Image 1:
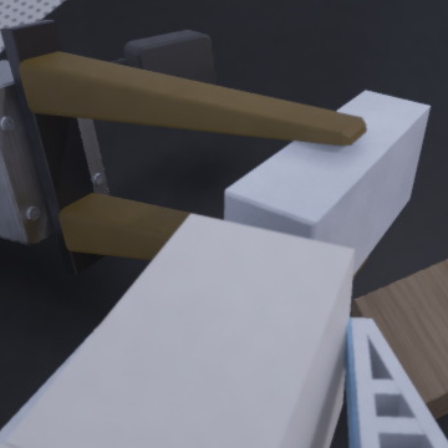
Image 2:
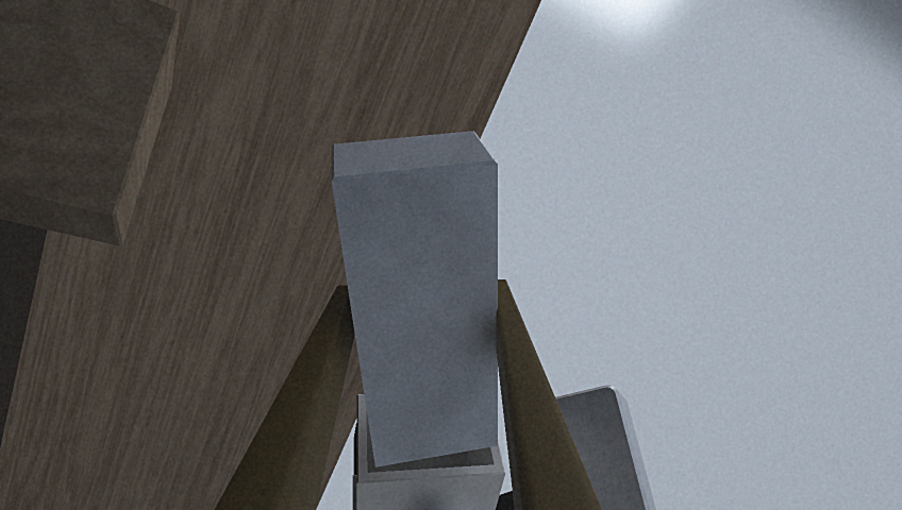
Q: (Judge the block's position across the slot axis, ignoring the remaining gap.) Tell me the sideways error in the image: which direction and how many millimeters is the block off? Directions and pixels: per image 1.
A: Left, 6 mm
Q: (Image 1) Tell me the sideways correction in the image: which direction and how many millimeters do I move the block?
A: Right, 6 mm
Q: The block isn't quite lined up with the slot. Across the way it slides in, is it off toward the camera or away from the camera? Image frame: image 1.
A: away
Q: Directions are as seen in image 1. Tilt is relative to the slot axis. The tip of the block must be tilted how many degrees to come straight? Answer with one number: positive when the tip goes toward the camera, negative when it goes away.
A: -3°
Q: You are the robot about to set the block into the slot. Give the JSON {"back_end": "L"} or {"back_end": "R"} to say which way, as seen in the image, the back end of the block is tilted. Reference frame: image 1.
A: {"back_end": "R"}
